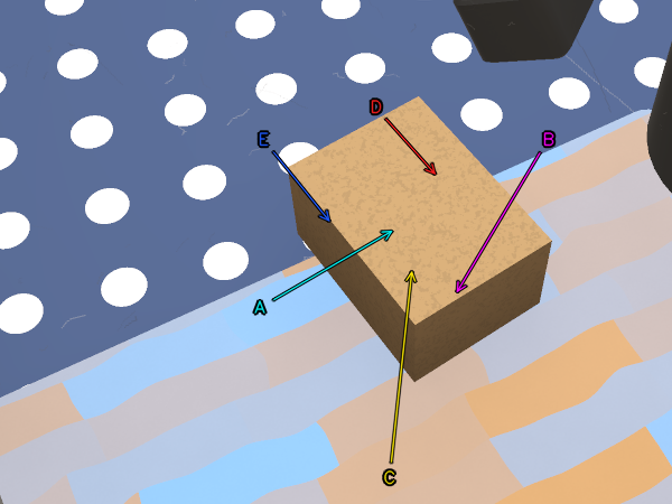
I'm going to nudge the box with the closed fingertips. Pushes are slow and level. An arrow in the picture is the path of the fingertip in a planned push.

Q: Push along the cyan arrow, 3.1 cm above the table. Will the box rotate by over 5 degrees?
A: No
